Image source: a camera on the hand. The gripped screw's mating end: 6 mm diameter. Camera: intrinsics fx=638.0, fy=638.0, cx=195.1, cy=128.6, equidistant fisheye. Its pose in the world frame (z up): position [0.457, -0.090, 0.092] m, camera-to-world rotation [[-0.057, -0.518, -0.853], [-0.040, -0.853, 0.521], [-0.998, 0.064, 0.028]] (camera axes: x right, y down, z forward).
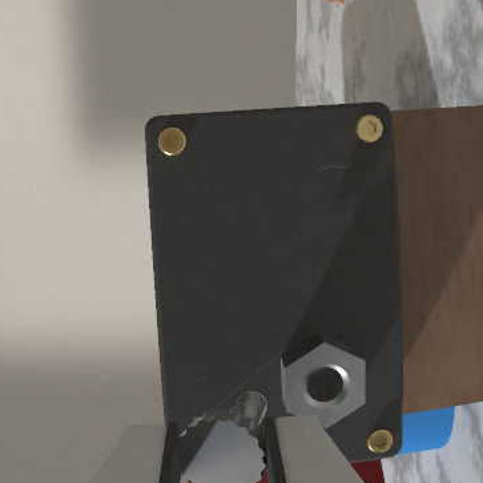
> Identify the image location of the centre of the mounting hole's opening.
(325, 386)
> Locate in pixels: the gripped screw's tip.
(252, 404)
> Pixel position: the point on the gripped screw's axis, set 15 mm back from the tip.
(233, 436)
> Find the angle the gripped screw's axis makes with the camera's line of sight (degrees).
25
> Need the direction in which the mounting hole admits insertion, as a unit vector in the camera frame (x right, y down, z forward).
[0.03, 0.07, 1.00]
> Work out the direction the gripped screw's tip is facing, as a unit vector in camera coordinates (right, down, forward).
[0.29, 0.04, 0.96]
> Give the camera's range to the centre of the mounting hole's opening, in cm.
12.7 cm
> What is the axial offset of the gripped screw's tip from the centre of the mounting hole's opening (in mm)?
1.9
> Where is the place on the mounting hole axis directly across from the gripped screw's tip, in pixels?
(327, 389)
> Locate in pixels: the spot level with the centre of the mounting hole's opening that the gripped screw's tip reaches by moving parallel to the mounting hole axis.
(251, 401)
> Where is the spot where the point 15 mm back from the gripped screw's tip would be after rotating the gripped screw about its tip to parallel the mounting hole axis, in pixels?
(257, 435)
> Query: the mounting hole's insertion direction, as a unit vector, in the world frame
[-0.89, 0.45, 0.00]
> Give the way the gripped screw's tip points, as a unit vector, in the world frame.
[-0.85, 0.45, -0.26]
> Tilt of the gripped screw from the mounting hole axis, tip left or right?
right
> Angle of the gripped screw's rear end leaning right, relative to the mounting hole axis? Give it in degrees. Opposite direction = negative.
-15
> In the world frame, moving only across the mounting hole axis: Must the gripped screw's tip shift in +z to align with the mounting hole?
no
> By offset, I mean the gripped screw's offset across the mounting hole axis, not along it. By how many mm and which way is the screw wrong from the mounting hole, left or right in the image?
14.4 mm left
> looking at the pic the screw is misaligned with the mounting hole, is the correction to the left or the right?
to the right
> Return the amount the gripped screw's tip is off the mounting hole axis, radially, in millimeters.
14.5
